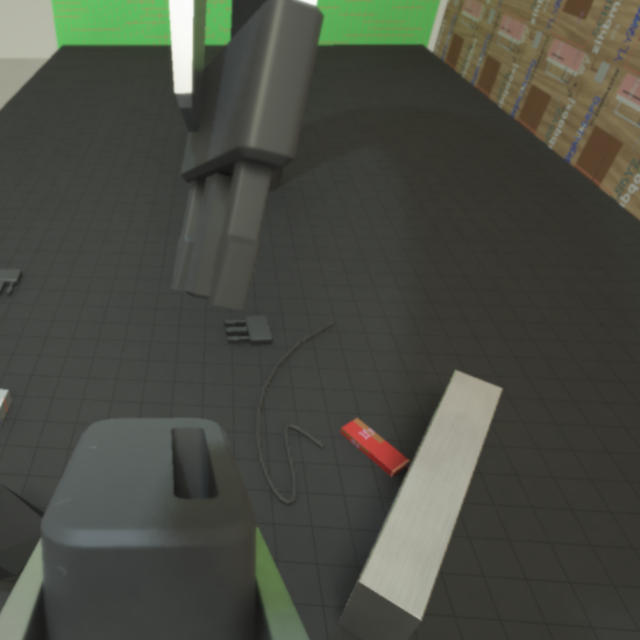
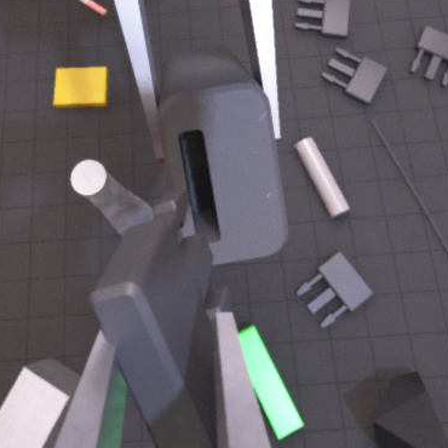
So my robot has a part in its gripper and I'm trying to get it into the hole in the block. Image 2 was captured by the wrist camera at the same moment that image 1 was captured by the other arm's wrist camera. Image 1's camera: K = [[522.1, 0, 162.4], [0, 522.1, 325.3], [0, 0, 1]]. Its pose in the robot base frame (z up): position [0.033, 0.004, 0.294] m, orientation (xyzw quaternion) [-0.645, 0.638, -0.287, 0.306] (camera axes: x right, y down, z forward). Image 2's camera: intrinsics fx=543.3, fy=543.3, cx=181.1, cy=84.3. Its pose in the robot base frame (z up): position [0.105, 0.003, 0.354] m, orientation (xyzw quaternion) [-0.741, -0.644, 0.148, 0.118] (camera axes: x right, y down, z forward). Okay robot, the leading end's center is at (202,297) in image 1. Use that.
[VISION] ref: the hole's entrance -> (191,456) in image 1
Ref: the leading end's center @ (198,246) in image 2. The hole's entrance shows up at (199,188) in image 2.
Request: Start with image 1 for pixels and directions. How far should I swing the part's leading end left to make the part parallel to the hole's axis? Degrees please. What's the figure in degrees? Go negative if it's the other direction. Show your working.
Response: Leading end at (202,297)
30 mm back along its center line: (242,92)
If it were straight, that would be at (202,88)
The difference has a component of 40.8 px right
At about 7.01 px/mm, that's 40.8 / 7.01 = 5.8 mm
Its rear end leans asin(5.8 / 30) = 11° that way, so its leading end points left
=> -11
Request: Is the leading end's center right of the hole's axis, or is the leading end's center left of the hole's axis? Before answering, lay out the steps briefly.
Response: Leading end at (202,297), hole at (191,456)
Gap along the axis ≈ 24.4 mm
Pushed straight in, it lands at (202,453)
Its miss has a component of 11.4 px right
Scale that way ≈ 6.46 px/mm
Offset = 11.4 / 6.46 = 1.8 mm
=> right
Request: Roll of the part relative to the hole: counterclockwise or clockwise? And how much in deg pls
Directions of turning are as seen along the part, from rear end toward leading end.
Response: counterclockwise, 13°
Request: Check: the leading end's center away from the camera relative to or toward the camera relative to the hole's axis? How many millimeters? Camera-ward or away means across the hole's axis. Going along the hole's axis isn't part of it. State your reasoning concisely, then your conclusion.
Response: Image 1: leading end at (202,297), hole at (191,456)
Image 2: leading end at (198,246), hole at (199,188)
Let g be the gap along the axis, d the offset away from image 1's camera, and s the offset to the right in image 1
s ≈ 1.8 mm
In image 1 it looks 23.3 mm out along the axis: 0.93 g + 0.37 d = 23.3
In image 2 it looks 10.7 mm out along the axis: 0.38 g + 0.93 d - 0.03 s = 10.7
Solving: g = 24.4 mm, d = 1.6 mm
=> away, 1.6 mm
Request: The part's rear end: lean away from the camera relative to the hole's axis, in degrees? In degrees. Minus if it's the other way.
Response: 1
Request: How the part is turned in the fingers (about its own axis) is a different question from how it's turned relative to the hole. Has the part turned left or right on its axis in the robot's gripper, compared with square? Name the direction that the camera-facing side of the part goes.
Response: right
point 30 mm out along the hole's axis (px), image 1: (190,260)
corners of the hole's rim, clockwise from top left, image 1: (171,427), (203,427), (220,498), (173,499)
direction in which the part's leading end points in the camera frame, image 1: [-0.18, 0.98, 0.12]
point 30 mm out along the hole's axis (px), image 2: (208,252)
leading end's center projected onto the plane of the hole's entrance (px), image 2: (193,195)
